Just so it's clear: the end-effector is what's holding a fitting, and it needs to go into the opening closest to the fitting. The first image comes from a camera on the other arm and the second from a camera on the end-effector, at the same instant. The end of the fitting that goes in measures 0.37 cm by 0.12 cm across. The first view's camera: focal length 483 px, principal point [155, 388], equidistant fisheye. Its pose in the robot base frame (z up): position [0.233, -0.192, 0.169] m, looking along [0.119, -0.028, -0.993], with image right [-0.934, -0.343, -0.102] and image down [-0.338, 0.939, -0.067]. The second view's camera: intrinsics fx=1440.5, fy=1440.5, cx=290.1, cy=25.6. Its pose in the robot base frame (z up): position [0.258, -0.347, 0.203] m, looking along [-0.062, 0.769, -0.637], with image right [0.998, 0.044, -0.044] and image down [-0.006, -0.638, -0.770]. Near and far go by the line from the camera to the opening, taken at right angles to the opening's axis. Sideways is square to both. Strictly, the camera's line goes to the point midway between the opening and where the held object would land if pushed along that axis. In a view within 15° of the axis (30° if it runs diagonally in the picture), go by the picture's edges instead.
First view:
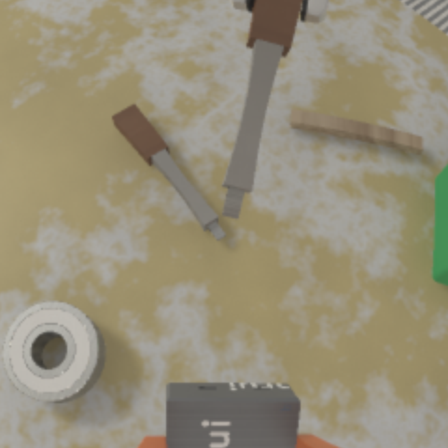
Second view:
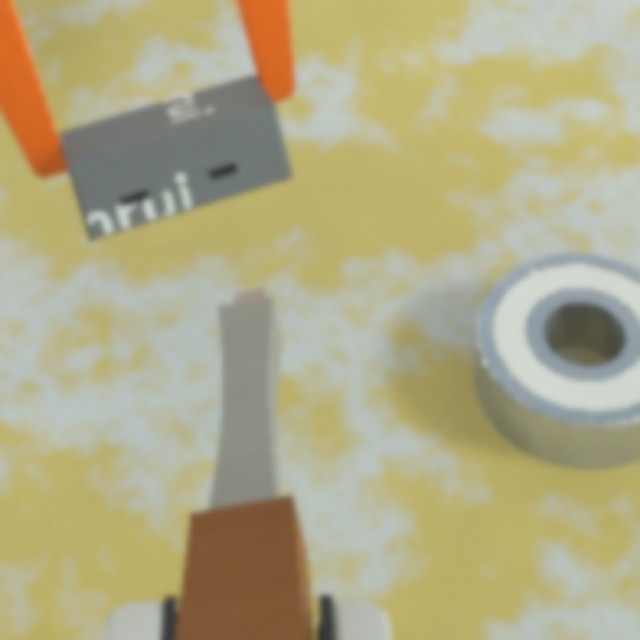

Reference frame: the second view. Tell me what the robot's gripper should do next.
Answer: Tilt the fitting's tail end 12 degrees right, pivoting on its tip. Move the fitting 3.8 mm right and 1.7 mm farther from the camera. Then slide it straight in.
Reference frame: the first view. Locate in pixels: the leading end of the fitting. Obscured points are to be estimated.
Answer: [229, 217]
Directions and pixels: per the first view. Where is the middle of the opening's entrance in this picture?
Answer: [207, 388]
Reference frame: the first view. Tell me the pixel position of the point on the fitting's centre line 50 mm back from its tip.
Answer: [273, 21]
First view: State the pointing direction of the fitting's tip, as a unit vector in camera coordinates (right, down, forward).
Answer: [-0.21, 0.93, 0.31]
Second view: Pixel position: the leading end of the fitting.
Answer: [250, 294]
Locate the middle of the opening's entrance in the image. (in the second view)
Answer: [223, 171]
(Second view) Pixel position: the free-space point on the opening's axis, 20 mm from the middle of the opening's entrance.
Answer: [250, 225]
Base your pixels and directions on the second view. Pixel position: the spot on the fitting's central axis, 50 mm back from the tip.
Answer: [248, 590]
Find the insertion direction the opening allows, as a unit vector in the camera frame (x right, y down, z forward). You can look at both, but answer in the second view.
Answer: [-0.23, -0.26, 0.94]
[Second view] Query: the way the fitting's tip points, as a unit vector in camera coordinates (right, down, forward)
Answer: [-0.02, -0.33, 0.94]
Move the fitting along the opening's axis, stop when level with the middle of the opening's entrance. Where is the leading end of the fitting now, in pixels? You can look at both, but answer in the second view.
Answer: [194, 173]
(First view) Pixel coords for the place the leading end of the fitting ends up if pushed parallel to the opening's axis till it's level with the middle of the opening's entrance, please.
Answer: [224, 389]
